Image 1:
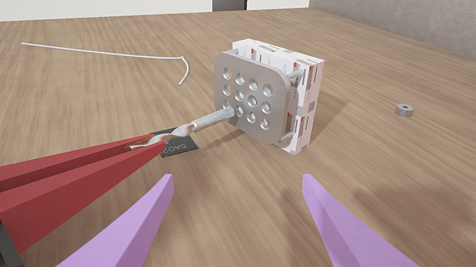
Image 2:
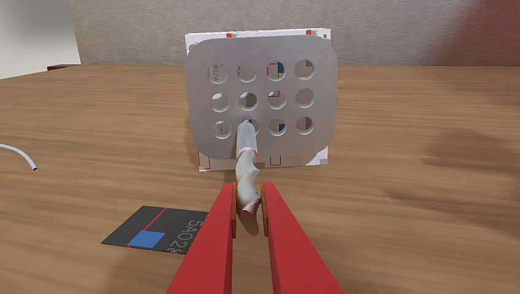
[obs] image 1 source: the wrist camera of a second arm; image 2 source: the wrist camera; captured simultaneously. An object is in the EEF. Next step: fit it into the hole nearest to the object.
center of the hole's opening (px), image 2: (249, 128)
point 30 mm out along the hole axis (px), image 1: (216, 120)
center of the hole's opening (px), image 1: (238, 110)
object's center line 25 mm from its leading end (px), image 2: (246, 142)
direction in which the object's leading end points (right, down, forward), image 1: [0.70, -0.34, 0.63]
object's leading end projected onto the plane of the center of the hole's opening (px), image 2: (245, 126)
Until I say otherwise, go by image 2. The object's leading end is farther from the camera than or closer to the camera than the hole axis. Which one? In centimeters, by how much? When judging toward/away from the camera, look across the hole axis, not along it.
0.14 cm closer
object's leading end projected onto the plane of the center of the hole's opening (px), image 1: (236, 108)
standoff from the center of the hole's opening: 0.77 cm
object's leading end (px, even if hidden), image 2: (246, 129)
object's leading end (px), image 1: (231, 111)
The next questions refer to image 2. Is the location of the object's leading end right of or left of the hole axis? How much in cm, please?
0.23 cm left
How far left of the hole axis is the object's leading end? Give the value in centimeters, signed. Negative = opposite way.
0.23
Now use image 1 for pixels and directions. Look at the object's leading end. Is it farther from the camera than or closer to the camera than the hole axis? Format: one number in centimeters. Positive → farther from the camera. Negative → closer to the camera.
0.10
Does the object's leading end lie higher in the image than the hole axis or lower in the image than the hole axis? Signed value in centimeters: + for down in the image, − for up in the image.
-0.25
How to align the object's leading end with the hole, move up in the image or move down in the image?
down
